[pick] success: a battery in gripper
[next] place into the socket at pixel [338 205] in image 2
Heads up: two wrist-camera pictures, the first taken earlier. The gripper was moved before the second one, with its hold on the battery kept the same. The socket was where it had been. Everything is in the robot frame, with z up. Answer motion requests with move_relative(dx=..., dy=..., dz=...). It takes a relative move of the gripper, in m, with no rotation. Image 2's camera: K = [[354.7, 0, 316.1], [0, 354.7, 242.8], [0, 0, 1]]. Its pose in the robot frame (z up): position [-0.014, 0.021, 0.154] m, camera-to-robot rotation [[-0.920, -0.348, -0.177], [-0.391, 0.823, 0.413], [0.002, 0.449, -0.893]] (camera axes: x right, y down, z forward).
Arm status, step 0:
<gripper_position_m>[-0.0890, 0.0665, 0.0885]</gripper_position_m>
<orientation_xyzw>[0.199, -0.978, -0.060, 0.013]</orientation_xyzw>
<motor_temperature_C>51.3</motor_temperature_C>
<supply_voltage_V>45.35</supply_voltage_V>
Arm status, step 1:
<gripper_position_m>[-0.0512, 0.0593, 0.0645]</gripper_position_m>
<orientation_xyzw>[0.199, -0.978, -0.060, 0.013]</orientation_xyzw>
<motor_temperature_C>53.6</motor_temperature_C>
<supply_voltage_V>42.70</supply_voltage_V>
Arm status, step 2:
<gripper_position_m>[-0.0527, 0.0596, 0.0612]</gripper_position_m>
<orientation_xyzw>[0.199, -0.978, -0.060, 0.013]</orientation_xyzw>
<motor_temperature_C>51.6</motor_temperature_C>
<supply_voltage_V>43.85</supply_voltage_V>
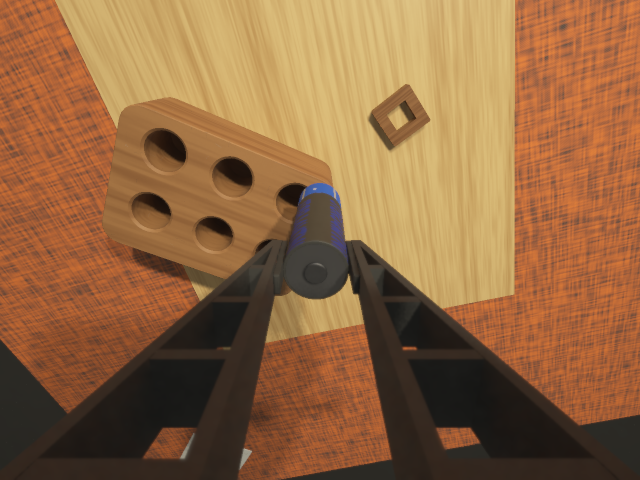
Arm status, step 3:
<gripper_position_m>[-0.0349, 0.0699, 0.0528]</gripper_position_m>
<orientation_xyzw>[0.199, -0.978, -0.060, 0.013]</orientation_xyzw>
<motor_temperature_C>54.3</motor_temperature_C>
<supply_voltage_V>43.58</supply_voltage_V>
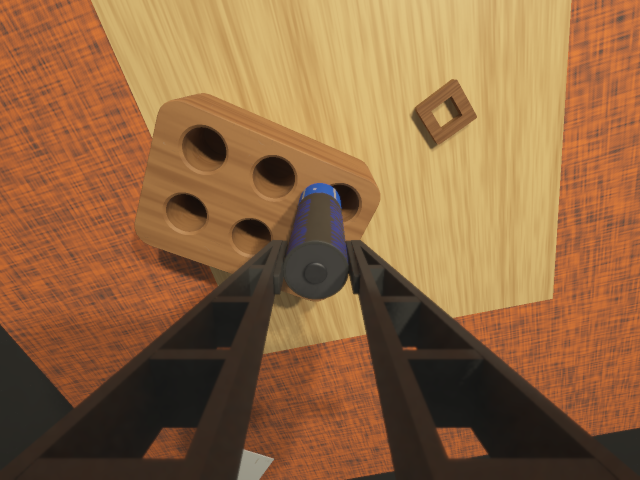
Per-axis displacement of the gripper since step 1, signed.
[0.0163, 0.0106, -0.0117]
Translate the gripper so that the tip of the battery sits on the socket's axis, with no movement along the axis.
move_relative(dx=-0.0089, dy=-0.0012, dz=0.0000)
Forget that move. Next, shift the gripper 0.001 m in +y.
move_relative(dx=0.0000, dy=0.0010, dz=0.0000)
